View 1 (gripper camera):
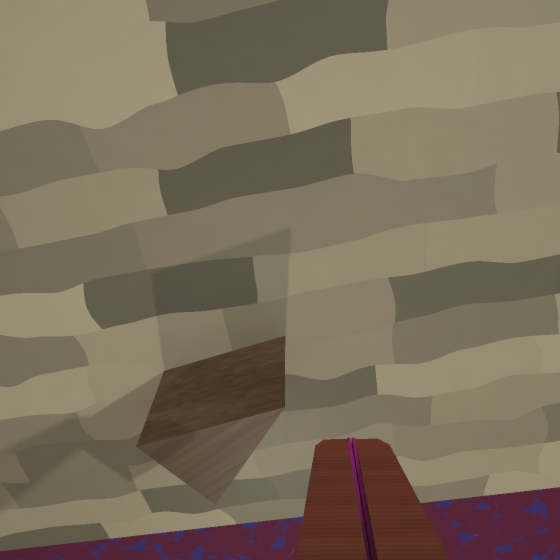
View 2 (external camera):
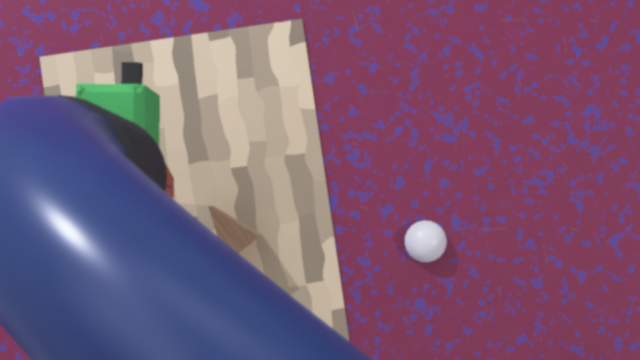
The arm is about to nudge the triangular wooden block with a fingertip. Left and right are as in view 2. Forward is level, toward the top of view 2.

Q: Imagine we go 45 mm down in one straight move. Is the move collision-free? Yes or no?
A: Yes
